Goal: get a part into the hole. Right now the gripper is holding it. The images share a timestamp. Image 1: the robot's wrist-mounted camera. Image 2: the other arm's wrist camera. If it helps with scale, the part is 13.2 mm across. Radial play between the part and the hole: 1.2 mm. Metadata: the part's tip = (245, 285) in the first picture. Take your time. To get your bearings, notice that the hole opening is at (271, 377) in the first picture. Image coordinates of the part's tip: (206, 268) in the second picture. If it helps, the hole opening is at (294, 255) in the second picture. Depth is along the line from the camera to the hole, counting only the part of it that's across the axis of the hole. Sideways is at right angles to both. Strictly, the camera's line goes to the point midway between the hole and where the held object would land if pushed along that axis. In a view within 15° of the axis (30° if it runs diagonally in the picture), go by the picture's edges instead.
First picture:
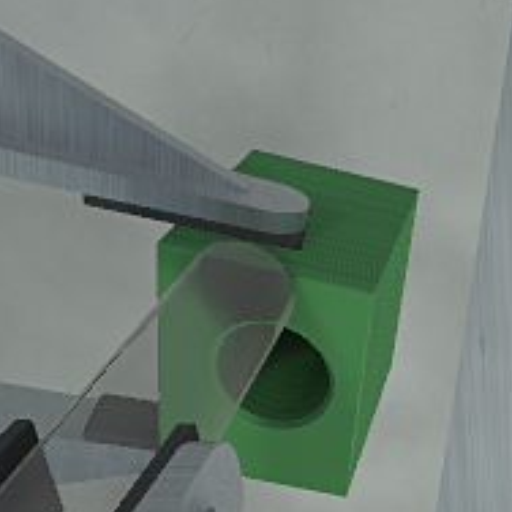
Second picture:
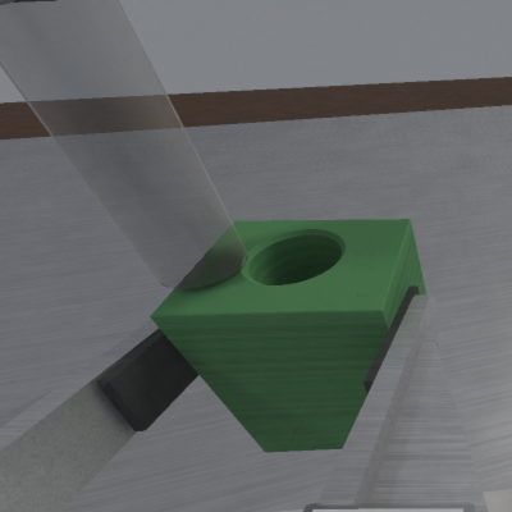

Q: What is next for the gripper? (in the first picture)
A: Move the part 8.9 mm right and 10.4 mm farther from the camera. Then slide it straight in.
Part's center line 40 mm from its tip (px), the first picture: (112, 475)
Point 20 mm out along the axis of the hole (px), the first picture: (225, 459)
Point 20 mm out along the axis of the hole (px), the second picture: (244, 145)
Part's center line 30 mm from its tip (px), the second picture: (87, 74)
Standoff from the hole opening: 0.4 mm
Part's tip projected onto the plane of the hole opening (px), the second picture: (207, 269)
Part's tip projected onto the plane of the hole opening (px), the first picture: (246, 284)
